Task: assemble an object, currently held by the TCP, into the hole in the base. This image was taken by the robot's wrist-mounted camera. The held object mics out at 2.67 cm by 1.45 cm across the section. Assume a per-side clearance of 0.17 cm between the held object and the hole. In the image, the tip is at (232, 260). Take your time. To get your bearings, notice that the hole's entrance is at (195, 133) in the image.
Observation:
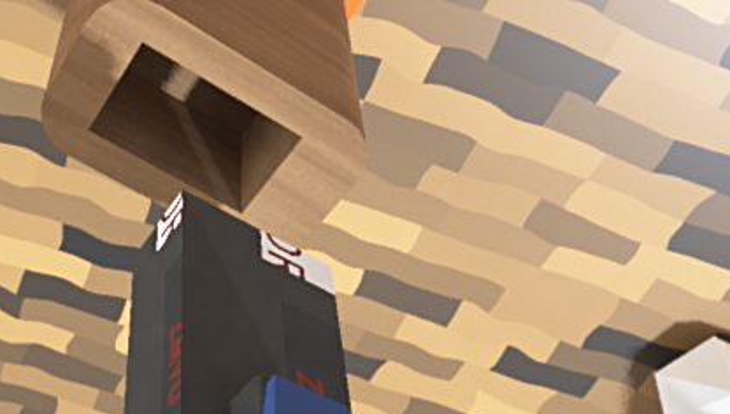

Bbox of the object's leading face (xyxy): [138, 191, 326, 321]
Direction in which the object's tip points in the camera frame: [0.00, -0.74, 0.68]
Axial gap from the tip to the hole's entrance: 22.7 mm
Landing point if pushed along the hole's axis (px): (233, 176)
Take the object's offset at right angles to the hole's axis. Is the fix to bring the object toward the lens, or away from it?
Toward the lens, 7.9 mm.
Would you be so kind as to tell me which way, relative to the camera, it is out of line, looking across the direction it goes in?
Away from the camera
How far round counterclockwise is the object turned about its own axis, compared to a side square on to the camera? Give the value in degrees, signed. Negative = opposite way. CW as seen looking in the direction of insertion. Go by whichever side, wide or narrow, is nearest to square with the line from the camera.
-35
